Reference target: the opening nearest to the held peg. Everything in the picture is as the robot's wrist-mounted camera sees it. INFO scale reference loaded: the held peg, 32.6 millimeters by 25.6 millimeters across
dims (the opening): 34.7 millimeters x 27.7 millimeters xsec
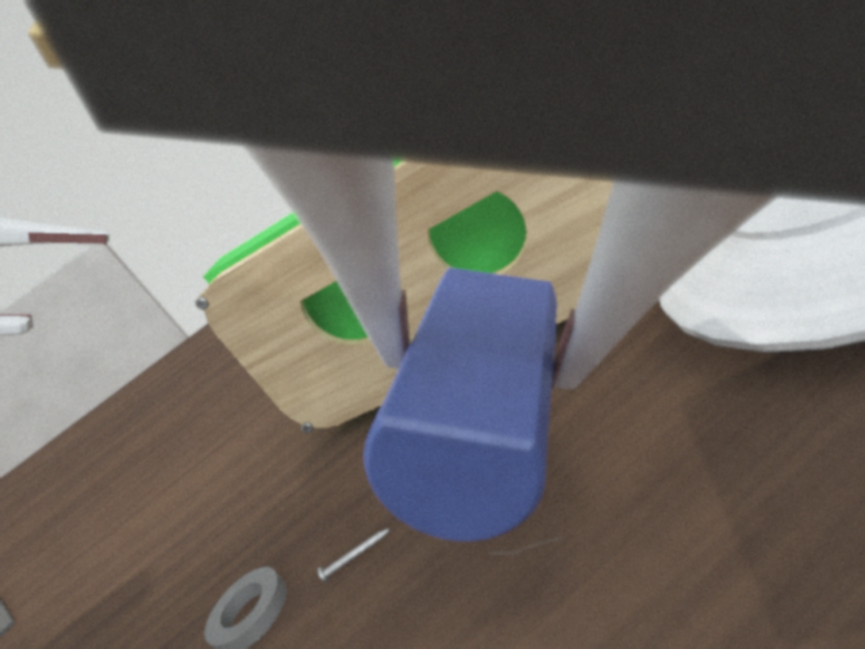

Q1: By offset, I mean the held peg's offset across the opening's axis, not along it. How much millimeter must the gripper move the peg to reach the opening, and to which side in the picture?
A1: 8 mm to the left
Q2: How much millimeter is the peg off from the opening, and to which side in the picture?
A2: 8 mm to the right
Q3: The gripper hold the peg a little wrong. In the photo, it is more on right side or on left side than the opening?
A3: Right side
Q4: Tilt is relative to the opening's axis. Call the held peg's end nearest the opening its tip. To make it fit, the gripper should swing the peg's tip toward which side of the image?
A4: Left
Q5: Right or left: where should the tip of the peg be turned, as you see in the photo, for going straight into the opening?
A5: left
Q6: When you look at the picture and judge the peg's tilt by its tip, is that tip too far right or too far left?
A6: The tip is too far right.
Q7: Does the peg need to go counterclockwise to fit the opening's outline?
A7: Yes
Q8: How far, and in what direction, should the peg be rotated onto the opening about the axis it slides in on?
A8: 36 degrees counterclockwise
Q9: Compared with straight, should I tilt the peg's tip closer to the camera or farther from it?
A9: Closer to the camera.
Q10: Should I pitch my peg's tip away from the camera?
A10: No.
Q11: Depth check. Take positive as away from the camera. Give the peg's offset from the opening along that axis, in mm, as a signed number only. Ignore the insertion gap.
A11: -6
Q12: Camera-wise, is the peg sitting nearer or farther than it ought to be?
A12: nearer
